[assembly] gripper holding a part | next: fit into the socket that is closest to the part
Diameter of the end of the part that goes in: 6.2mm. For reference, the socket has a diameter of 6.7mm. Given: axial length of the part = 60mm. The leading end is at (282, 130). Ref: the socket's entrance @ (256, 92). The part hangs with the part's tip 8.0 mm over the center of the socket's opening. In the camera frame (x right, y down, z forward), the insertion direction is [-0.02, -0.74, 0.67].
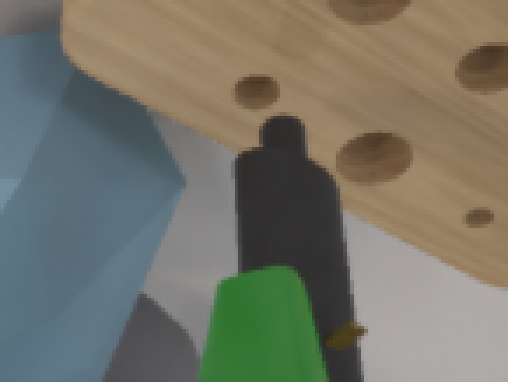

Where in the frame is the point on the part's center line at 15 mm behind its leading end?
(290, 215)
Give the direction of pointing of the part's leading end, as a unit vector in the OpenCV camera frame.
[-0.02, -0.73, 0.68]
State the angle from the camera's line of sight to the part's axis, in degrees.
45.6
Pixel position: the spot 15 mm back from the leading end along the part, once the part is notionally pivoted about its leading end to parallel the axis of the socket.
(290, 216)
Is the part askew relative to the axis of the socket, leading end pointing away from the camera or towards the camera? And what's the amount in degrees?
0.6° away
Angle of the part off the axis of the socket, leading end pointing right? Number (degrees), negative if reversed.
0.1
